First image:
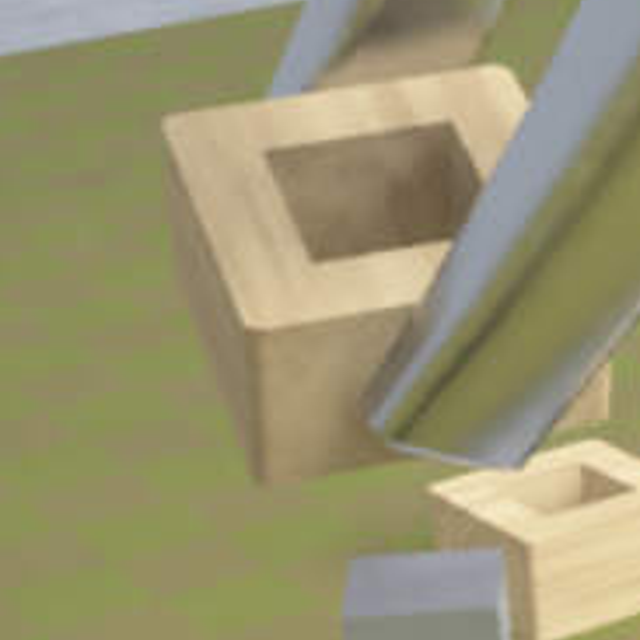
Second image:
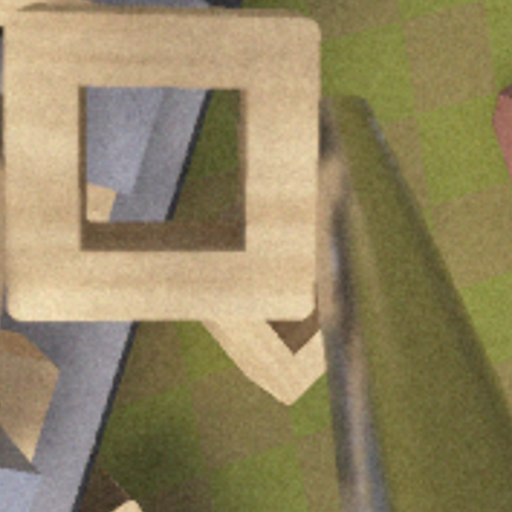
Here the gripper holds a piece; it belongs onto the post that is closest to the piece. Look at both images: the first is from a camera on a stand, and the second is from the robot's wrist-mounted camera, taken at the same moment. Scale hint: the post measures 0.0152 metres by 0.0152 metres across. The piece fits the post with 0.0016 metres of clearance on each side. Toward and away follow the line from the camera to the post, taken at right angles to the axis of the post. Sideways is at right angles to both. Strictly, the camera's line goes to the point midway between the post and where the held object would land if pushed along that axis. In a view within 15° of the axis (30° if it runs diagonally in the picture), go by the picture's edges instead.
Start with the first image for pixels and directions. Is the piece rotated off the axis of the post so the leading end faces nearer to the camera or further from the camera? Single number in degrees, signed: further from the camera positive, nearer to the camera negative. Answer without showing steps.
+20
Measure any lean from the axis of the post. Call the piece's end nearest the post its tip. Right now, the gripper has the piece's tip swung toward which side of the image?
Left
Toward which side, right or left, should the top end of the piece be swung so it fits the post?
left
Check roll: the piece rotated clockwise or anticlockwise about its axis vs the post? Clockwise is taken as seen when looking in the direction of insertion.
Anticlockwise
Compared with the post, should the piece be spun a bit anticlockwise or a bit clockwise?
clockwise
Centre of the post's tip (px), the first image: (423, 582)
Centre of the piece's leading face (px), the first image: (387, 346)
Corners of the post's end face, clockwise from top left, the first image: (352, 557), (503, 547), (498, 607), (340, 618)
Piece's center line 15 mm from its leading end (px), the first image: (384, 219)
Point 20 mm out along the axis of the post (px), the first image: (404, 390)
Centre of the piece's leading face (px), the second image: (163, 146)
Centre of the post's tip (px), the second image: (96, 127)
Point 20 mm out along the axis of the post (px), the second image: (147, 150)
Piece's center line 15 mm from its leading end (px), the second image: (163, 165)
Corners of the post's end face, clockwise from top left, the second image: (61, 57), (163, 90), (130, 195), (27, 166)
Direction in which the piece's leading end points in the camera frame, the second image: [-0.14, -0.17, 0.98]
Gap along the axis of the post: 2.46 cm
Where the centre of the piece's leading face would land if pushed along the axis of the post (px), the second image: (99, 119)
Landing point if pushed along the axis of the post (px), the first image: (411, 582)
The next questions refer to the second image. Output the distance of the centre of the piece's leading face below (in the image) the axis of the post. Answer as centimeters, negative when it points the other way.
-0.12
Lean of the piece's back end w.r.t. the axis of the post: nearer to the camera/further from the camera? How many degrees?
Nearer, 19 degrees
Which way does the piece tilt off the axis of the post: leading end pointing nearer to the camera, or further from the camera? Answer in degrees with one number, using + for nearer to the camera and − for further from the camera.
-19
